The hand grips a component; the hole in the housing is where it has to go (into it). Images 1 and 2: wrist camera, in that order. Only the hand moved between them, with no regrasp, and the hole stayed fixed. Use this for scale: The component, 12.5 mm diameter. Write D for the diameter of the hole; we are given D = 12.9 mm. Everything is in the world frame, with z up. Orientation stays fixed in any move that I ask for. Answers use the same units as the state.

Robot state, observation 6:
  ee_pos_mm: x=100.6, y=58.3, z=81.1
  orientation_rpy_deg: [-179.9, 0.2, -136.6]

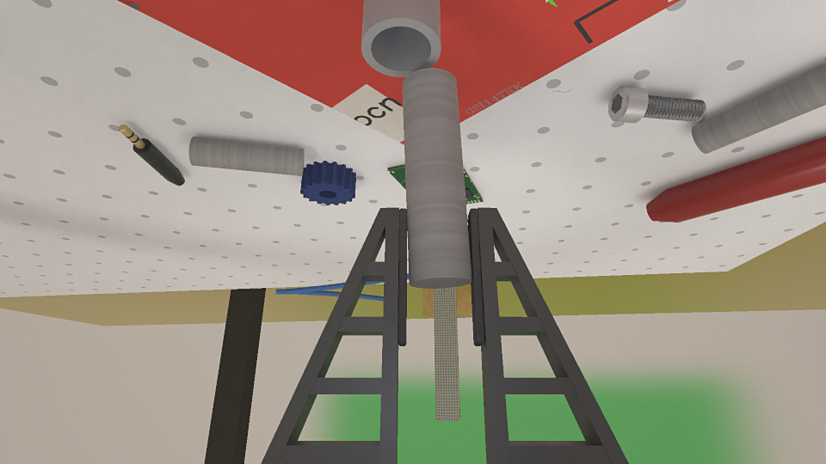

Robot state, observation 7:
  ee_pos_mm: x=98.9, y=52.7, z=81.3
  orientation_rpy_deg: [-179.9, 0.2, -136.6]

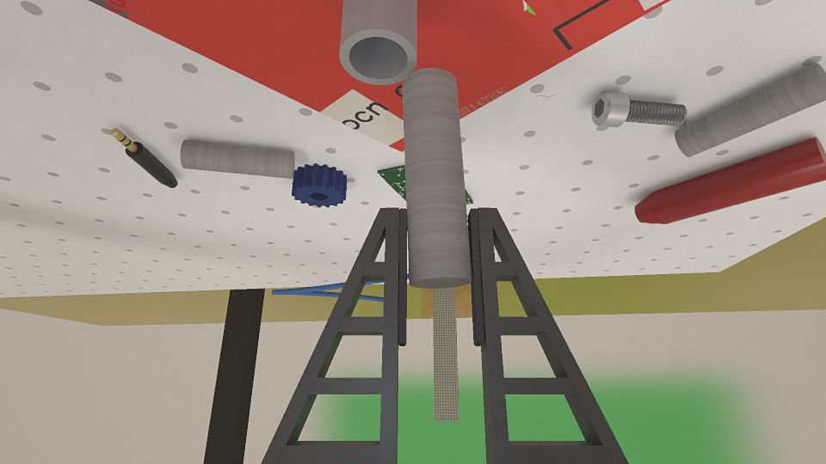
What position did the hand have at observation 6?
x=100.6, y=58.3, z=81.1

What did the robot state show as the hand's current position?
x=98.9, y=52.7, z=81.3
